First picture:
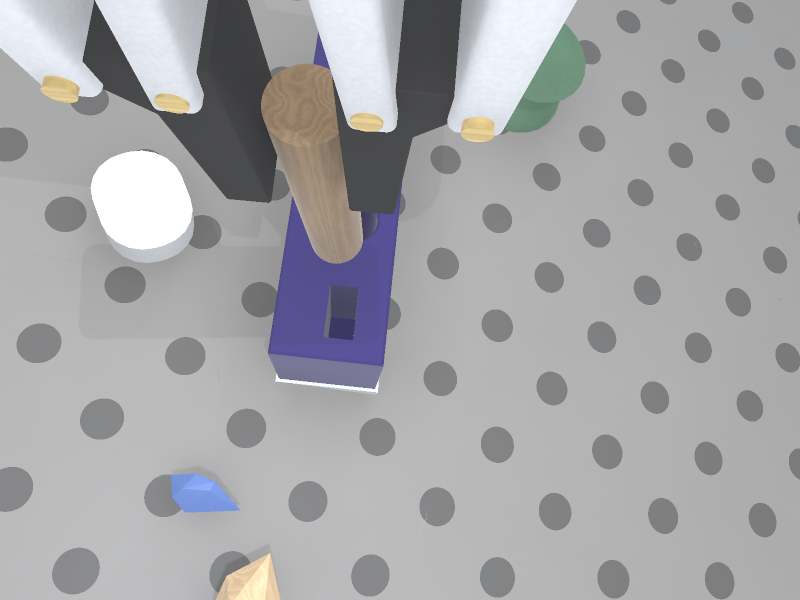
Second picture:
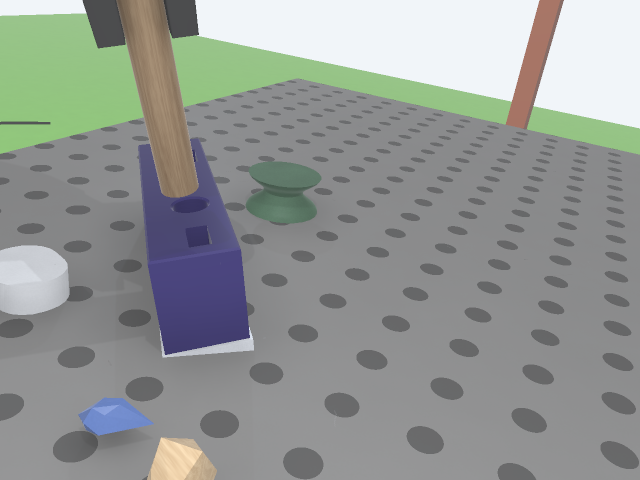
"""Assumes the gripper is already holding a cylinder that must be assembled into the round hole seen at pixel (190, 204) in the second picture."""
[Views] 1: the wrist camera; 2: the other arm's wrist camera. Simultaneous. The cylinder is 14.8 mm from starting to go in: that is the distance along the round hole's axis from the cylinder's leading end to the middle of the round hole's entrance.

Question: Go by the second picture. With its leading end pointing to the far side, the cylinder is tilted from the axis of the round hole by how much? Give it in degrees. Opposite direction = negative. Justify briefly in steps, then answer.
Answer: If it were straight, the cylinder would be seen about 68° from end-on
It's seen about 61° from end-on
Its rear end leans 68 - 61 = 7° to the near side, so its leading end points to the far side
Answer: 7

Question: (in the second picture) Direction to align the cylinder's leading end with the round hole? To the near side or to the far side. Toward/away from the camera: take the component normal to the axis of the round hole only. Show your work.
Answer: The second picture: leading end at [179, 187], round hole at [190, 204]
The first picture: leading end at [336, 238], round hole at [353, 218]
Let g be the gap along the axis, d the offset away from the second picture's camera, and s the offset to the right in the second picture
s ≈ -3.4 mm
In the second picture it looks 7.7 mm out along the axis: 0.91 g + 0.41 d = 7.7
In the first picture it looks -6.5 mm out along the axis: 0.41 g + 0.91 d - 0.08 s = -6.5
Solving: g = 14.8 mm, d = -14.1 mm
Answer: far side

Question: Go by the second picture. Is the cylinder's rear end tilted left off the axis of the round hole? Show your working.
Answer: Leading end at [179, 187]
50 mm back along its center line: [156, 76]
If it were straight, that would be at [162, 71]
The difference has a component of 6.7 px left
At about 2.63 px/mm, that's 6.7 / 2.63 = 2.5 mm
Its rear end leans asin(2.5 / 50) = 3° that way, so its leading end points right
Answer: yes

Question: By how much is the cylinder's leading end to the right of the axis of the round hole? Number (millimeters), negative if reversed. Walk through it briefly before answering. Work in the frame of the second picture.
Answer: Leading end at [179, 187], round hole at [190, 204]
Gap along the axis ≈ 14.8 mm
Pushed straight in, it lands at [184, 218]
Its miss has a component of 7.7 px left
Scale that way ≈ 2.23 px/mm
Offset = 7.7 / 2.23 = 3.5 mm
Answer: -3.5
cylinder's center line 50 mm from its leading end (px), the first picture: [323, 179]
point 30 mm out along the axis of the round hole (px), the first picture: [356, 177]
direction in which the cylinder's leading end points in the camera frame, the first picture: [-0.03, 0.18, 0.98]
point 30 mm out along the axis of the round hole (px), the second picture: [181, 143]
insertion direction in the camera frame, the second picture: [0.02, 0.88, 0.48]
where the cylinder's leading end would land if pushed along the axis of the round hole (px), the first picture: [336, 255]

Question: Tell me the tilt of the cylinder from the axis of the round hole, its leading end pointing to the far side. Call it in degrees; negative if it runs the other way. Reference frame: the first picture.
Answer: 6

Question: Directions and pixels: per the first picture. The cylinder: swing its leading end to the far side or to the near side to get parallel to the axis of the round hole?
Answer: near side
